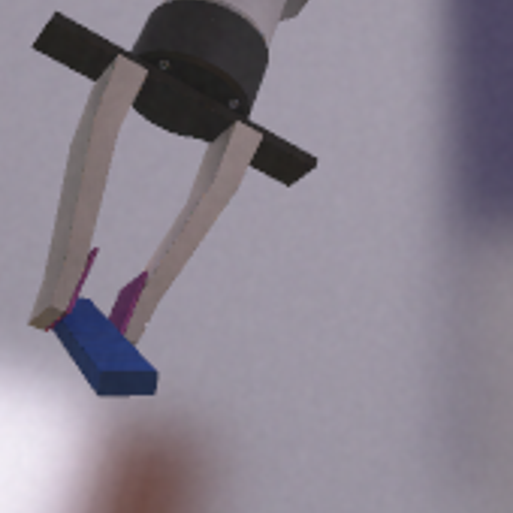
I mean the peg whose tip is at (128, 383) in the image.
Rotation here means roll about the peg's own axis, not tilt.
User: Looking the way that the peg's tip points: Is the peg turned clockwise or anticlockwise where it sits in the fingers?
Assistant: Clockwise

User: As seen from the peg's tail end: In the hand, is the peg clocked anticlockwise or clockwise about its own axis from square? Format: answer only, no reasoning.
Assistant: Clockwise

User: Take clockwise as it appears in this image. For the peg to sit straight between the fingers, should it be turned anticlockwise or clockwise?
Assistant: Clockwise

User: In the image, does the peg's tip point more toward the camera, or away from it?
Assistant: Toward
